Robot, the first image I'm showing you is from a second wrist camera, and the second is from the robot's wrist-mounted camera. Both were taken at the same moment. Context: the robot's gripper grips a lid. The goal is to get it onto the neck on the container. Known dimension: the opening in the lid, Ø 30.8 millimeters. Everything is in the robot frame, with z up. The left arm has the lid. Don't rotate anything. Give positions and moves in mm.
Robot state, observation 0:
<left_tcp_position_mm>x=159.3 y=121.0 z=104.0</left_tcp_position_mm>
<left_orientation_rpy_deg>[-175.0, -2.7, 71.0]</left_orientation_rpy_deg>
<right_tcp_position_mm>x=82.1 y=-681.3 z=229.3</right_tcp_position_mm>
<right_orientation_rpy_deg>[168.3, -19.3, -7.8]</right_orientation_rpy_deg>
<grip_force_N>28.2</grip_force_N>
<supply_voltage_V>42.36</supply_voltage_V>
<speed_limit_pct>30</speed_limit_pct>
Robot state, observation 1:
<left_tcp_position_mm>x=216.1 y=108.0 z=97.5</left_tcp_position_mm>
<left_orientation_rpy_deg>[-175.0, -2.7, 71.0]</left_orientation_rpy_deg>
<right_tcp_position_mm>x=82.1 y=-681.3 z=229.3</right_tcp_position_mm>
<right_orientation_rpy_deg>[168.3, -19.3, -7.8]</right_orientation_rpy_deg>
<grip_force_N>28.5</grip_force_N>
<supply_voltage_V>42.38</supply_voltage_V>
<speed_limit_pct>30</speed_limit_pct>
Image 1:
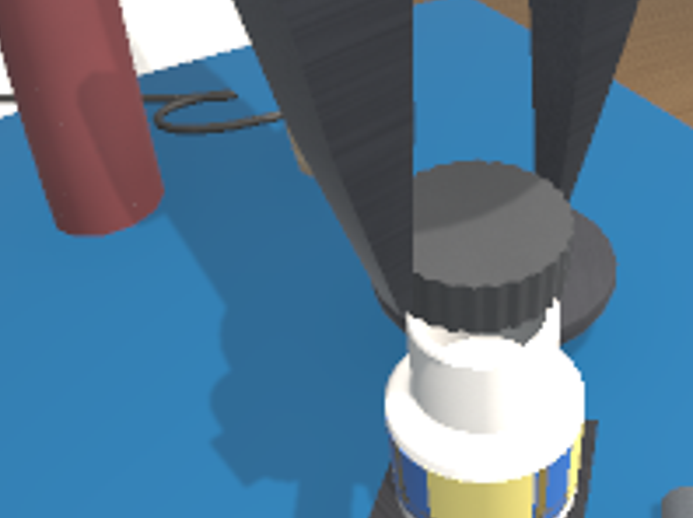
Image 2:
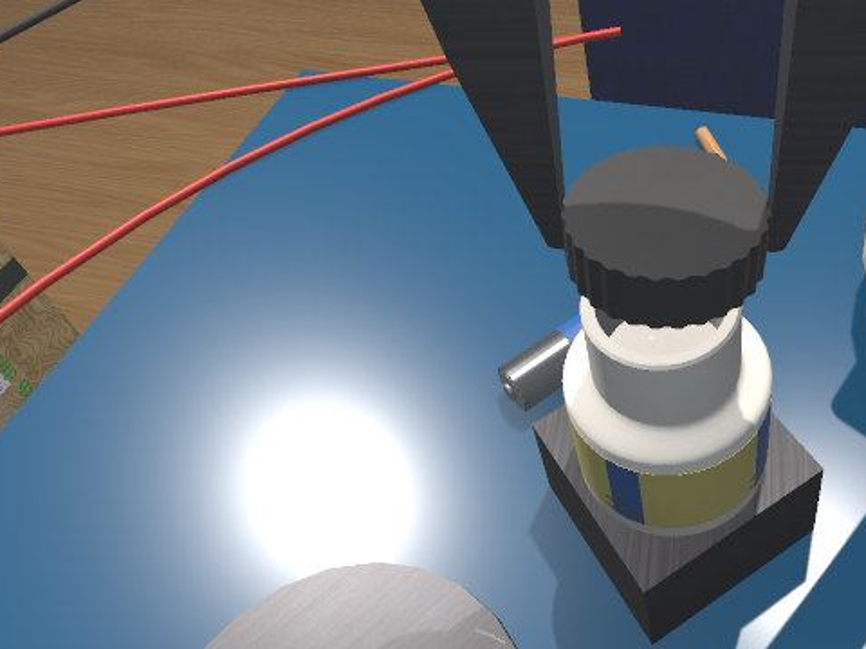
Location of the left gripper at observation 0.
x=159.3 y=121.0 z=104.0

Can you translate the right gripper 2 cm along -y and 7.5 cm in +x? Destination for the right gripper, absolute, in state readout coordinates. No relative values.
x=157.1 y=-701.3 z=229.3
